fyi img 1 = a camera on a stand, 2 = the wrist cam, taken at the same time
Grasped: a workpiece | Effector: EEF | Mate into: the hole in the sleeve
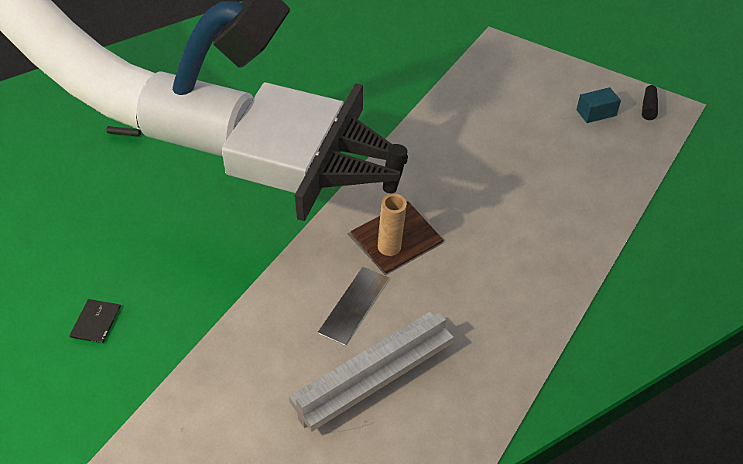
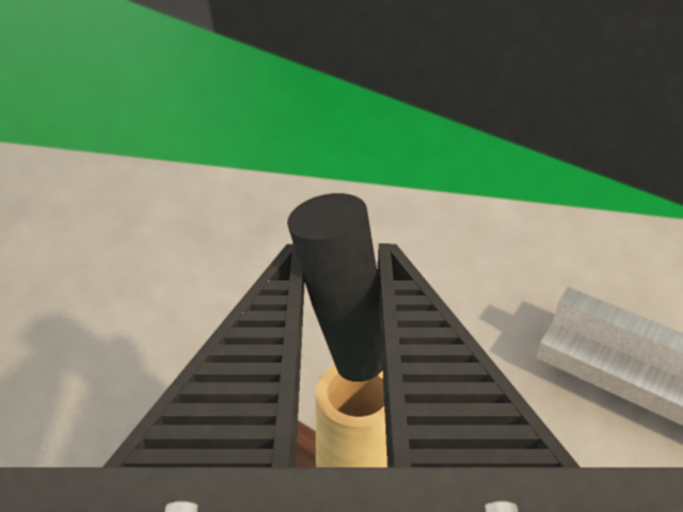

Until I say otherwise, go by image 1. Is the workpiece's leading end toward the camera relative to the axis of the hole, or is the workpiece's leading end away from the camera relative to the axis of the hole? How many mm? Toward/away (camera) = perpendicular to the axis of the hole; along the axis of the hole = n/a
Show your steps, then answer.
Image 1: tip at (389, 189), hole at (394, 203)
Image 2: tip at (361, 362), hole at (357, 392)
Let g be the gap along the axis, d the offset away from image 1's camera, and s the offset to the right in image 1
s ≈ -4.1 mm
In image 1 it looks 9.2 mm out along the axis: 0.64 g + 0.77 d = 9.2
In image 2 it looks 5.4 mm out along the axis: 0.64 g - 0.23 d + 0.73 s = 5.4
Solving: g = 13.4 mm, d = 0.8 mm
So: 0.8 mm away

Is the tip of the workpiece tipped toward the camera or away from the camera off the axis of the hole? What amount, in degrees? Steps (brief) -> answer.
If it were straight, the workpiece would be seen about 40° from end-on
It's seen about 51° from end-on
Its back end leans 51 - 40 = 11° away from the camera, so its tip points toward the camera
So: 11° toward

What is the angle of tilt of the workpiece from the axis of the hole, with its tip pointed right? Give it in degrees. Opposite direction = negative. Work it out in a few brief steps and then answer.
Tip at (389, 189)
30 mm back along its center line: (396, 154)
If it were straight, that would be at (392, 159)
The difference has a component of 3.7 px right
At about 1.53 px/mm, that's 3.7 / 1.53 = 2.4 mm
Its back end leans asin(2.4 / 30) = 5° that way, so its tip points left
So: -5

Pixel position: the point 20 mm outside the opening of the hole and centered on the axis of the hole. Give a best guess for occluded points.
(396, 184)

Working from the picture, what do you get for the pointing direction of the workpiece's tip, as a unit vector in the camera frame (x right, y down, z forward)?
[-0.15, 0.73, 0.67]

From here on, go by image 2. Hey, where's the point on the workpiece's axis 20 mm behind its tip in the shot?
(342, 281)

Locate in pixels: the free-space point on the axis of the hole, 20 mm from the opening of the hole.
(361, 322)

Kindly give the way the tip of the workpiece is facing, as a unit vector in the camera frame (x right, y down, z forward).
[0.18, 0.79, 0.59]

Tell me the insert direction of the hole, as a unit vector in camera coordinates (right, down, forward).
[-0.02, 0.78, 0.63]

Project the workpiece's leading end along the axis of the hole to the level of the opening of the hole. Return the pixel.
(358, 408)

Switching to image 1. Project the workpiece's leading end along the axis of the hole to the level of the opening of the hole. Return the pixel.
(388, 201)

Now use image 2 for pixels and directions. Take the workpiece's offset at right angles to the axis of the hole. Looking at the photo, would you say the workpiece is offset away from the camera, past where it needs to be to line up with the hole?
No

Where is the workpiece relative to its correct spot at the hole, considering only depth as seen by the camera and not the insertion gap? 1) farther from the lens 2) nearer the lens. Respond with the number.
2
